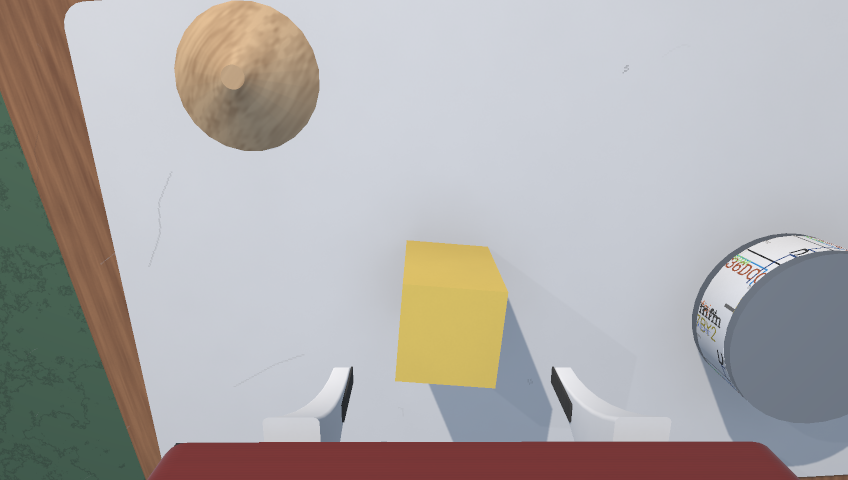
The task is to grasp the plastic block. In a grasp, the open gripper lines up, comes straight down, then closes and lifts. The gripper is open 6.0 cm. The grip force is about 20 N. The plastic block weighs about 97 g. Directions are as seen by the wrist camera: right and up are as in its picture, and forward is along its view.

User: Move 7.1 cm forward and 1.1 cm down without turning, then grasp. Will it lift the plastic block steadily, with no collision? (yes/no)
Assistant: yes

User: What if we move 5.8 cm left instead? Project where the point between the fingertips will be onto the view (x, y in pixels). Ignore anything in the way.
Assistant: [262, 374]

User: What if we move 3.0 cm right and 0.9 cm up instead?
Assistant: [551, 345]
